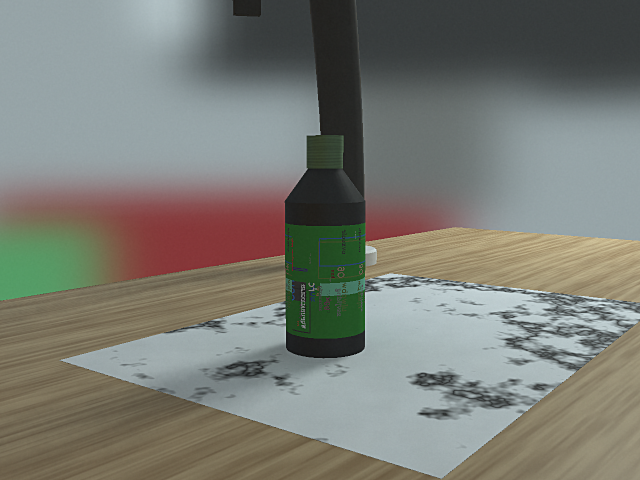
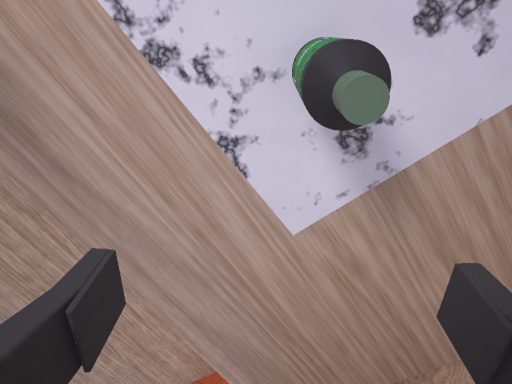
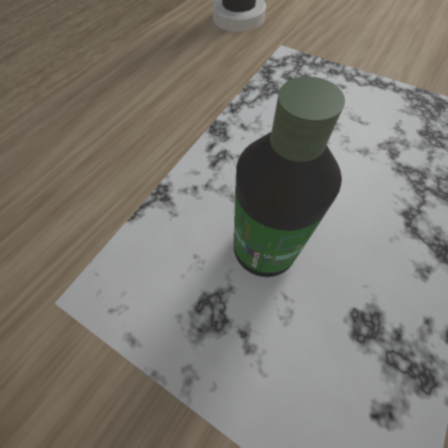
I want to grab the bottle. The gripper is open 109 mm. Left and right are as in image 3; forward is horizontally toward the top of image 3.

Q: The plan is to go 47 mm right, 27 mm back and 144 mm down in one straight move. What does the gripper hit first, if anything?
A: Nothing
